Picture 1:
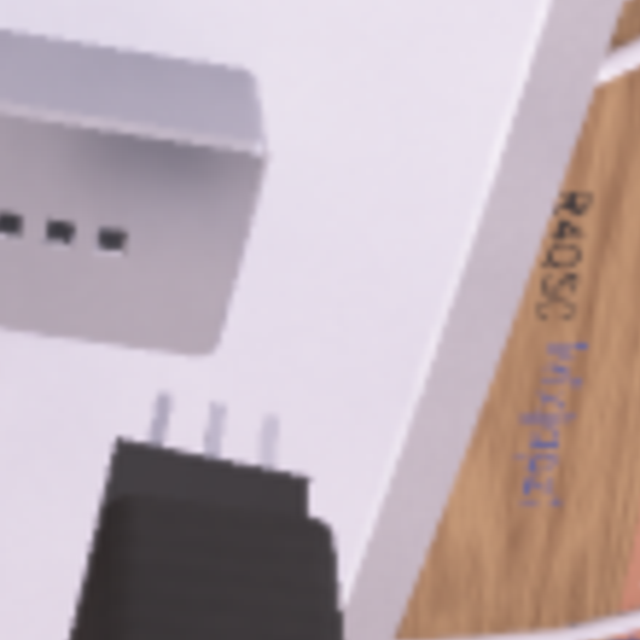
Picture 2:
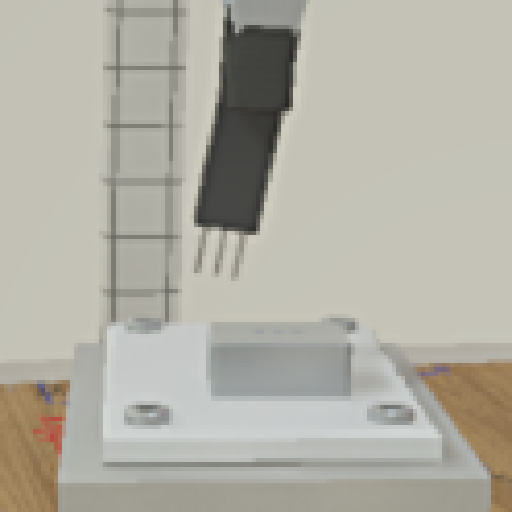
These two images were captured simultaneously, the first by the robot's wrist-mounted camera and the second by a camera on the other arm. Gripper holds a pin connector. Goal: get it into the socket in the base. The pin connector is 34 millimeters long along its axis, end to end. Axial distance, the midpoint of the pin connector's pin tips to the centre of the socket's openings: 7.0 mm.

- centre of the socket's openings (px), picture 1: [59, 233]
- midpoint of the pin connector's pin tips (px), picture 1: [217, 410]
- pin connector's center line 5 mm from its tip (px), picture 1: [208, 468]
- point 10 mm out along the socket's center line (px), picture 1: [57, 361]
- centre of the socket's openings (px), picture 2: [278, 332]
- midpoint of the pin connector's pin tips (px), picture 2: [215, 274]
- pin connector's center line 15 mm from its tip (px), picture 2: [237, 165]
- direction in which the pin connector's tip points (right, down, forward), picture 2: [-0.25, 0.90, 0.36]
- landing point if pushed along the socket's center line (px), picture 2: [214, 325]
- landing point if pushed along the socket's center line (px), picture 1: [209, 322]
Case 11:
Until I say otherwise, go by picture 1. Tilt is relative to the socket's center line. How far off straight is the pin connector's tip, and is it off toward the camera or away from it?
8°, away from the camera
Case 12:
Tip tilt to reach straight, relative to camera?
8° toward the camera.
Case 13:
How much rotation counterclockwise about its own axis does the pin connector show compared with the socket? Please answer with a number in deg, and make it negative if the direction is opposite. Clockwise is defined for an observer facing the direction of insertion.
1
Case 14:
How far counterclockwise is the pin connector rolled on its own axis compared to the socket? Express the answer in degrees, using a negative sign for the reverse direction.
1
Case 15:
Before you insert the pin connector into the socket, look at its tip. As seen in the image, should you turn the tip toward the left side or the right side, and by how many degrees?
The left side, 8 degrees
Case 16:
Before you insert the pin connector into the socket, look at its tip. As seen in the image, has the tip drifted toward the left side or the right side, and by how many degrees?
The right side, 8 degrees
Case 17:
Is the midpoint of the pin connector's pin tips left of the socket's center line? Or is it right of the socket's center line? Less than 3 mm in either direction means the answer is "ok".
right
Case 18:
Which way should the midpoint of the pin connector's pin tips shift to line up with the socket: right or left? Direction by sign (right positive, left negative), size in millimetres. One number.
-7.1
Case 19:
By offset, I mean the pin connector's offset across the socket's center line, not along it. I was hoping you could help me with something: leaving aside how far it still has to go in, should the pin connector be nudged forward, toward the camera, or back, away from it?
forward
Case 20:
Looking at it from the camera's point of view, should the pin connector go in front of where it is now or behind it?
front
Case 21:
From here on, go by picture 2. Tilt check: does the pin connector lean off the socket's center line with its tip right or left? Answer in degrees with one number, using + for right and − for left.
-10
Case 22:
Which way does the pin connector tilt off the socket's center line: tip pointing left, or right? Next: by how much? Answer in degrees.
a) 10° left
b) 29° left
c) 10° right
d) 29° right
a
